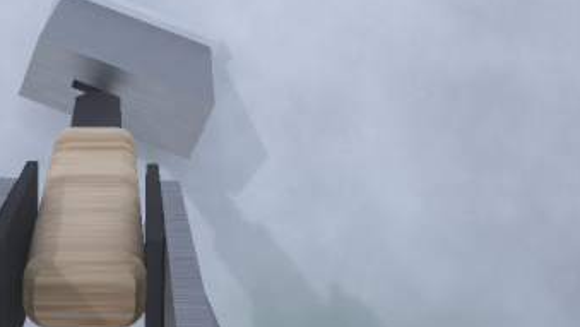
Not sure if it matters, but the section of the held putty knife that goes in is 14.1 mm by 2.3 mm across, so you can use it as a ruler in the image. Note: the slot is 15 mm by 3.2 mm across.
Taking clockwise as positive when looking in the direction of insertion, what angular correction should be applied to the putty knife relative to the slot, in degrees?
20°

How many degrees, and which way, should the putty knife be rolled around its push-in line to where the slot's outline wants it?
20° clockwise.

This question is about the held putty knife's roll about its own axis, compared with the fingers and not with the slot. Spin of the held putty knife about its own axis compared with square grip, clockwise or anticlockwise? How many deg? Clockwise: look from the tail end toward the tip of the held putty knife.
0°
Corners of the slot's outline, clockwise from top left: [74, 80], [116, 96], [113, 104], [71, 88]
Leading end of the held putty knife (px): [98, 92]
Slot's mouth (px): [94, 92]

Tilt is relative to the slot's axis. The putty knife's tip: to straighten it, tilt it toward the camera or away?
Toward, by 13°.

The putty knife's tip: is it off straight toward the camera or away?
Away, by 13°.
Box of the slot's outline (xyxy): [71, 80, 116, 104]
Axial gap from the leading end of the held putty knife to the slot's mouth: 0.5 mm
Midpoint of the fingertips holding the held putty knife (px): [91, 222]
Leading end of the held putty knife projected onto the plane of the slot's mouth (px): [98, 92]
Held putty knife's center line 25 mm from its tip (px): [96, 119]

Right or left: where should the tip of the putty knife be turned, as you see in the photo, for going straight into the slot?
right

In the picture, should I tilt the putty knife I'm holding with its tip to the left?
No
